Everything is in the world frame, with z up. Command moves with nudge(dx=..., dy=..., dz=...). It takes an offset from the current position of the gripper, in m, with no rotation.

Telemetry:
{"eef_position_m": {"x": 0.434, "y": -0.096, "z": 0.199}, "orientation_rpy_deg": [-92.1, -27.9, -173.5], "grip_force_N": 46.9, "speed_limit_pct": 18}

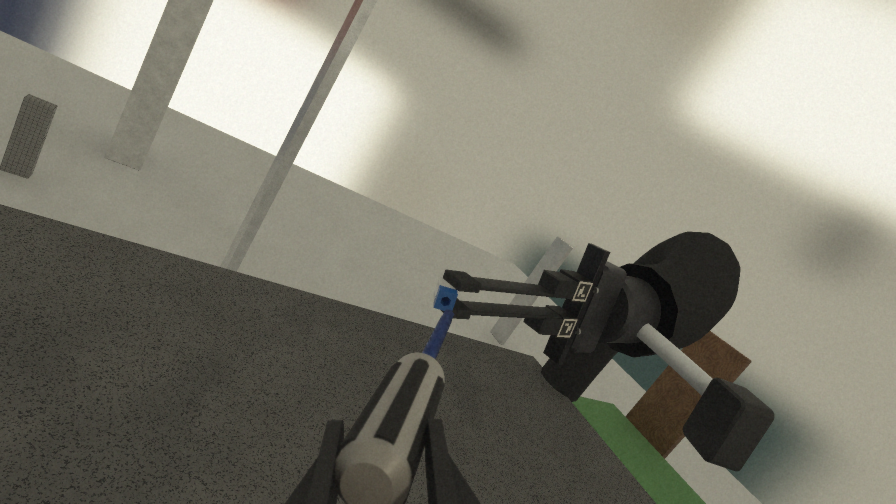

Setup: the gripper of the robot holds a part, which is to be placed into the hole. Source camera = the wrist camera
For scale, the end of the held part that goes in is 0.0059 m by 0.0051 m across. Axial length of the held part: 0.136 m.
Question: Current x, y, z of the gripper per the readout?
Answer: {"x": 0.434, "y": -0.096, "z": 0.199}

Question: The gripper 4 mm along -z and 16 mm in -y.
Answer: nudge(dx=0.000, dy=-0.016, dz=-0.004)
